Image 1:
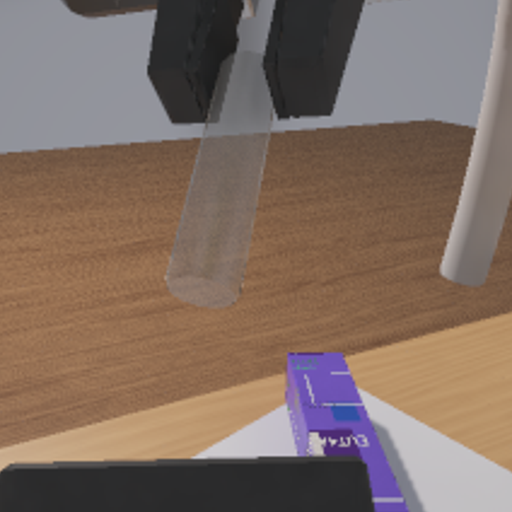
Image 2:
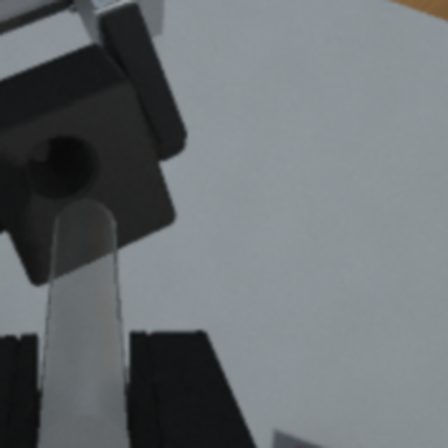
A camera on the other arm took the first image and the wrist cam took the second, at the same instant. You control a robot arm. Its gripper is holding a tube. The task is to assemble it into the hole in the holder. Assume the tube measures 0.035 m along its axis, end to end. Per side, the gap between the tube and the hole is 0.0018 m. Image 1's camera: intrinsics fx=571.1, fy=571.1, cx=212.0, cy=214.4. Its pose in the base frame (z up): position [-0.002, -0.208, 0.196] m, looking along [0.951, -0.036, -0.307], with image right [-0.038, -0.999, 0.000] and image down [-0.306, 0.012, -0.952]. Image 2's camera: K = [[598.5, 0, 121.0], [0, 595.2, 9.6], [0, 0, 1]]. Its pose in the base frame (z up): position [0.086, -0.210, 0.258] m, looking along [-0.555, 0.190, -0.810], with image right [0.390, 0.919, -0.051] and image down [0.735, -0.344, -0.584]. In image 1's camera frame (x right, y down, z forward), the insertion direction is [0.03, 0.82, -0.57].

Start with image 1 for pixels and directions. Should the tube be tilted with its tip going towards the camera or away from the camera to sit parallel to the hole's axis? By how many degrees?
towards, 3°

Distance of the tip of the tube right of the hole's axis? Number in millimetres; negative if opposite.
-0.4

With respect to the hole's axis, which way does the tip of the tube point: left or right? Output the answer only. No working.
left

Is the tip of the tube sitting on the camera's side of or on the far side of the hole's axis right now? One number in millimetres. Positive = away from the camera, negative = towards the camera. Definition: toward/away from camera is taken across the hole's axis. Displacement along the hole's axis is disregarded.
-2.0

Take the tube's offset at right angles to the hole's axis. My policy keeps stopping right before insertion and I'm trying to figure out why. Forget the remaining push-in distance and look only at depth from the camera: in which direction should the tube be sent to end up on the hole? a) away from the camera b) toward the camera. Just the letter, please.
a

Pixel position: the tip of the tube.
[201, 293]

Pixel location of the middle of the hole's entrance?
[209, 483]

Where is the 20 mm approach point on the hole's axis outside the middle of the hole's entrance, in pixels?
[205, 298]

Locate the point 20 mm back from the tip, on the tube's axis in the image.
[231, 156]

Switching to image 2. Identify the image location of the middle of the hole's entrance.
[61, 171]

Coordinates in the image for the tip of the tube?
[84, 223]

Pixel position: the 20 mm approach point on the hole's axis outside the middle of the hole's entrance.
[86, 236]

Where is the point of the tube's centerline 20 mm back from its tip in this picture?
[84, 325]

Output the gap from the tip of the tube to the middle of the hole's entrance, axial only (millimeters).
19.7 mm

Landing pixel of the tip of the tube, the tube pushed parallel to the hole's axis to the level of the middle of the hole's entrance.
[60, 160]

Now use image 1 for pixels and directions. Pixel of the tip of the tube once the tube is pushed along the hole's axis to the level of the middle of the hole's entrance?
[205, 479]
